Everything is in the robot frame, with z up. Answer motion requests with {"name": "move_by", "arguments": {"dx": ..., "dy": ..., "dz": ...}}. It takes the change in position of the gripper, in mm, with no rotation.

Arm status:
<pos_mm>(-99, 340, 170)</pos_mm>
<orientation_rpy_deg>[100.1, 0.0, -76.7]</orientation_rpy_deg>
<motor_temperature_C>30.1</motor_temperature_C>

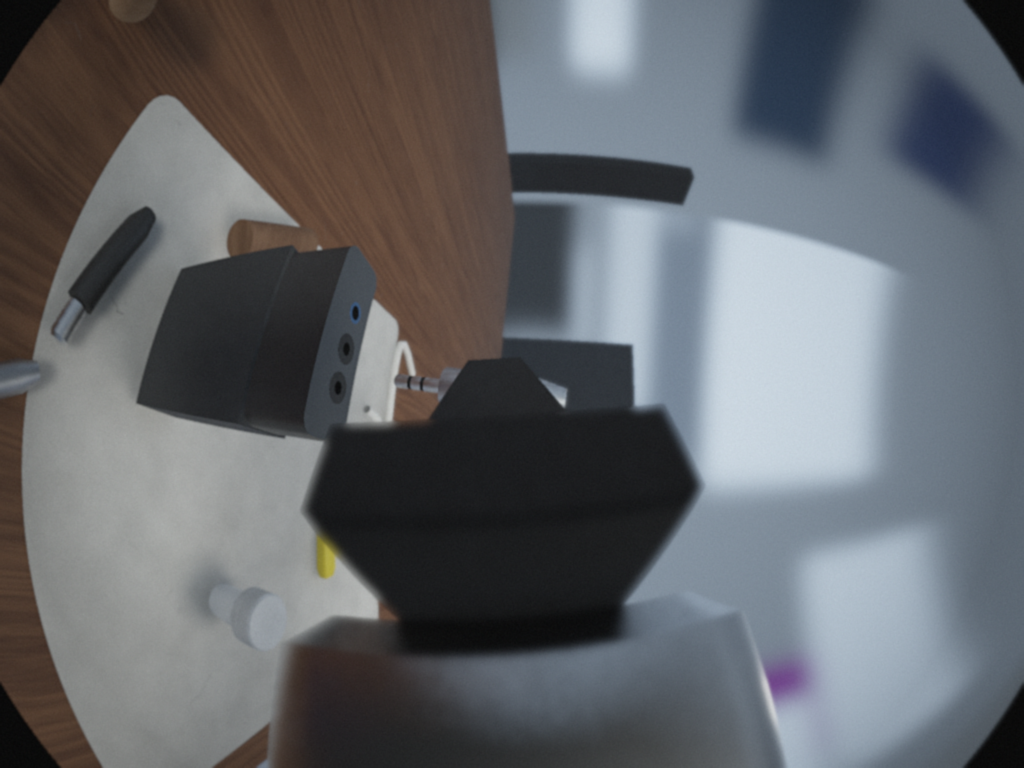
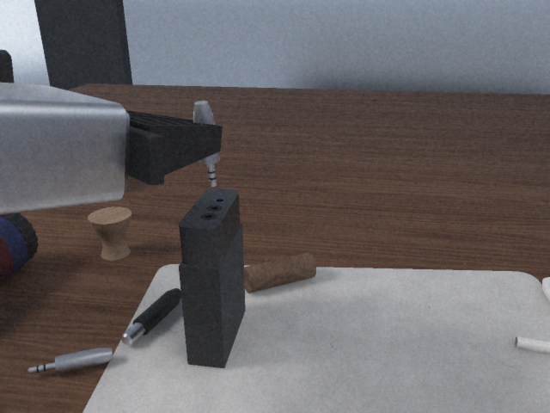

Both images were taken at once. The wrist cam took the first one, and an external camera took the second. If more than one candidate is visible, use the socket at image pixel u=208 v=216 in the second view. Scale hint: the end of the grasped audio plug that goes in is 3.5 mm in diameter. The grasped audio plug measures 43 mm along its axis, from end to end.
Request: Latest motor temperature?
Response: 30.1 C
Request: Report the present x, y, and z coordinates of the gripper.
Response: (-99, 340, 170)
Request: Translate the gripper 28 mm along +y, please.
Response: {"name": "move_by", "arguments": {"dx": 0, "dy": 28, "dz": 0}}
